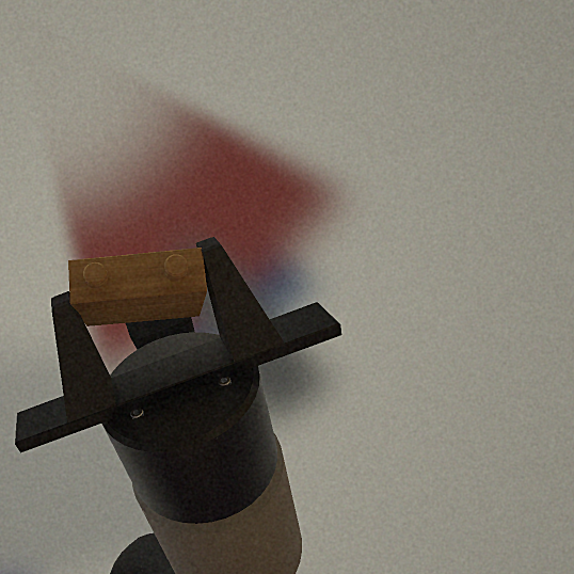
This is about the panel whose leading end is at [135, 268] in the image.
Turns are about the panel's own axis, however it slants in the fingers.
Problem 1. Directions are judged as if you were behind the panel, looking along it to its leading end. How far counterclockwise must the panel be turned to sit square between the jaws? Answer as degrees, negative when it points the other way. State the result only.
-15.0
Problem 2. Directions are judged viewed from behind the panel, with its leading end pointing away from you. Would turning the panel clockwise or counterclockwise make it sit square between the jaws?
clockwise
